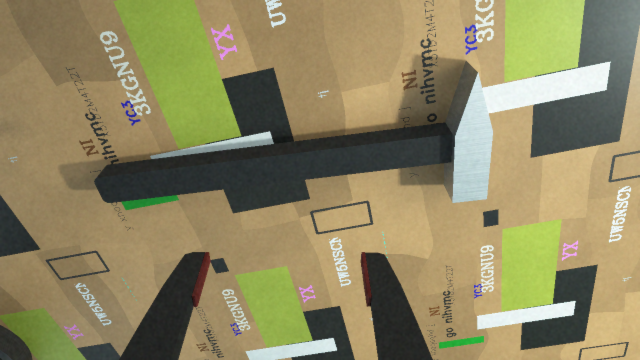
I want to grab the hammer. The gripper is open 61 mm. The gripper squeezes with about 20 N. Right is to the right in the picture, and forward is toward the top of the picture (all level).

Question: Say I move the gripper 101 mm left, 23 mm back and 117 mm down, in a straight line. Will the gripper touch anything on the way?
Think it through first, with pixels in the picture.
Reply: Path of the gripper's tip: (285, 256) to (142, 163)
Height above the table: 108 mm to -9 mm
After 124 mm, a finger hits the hammer at (214, 180).
Answer: Yes
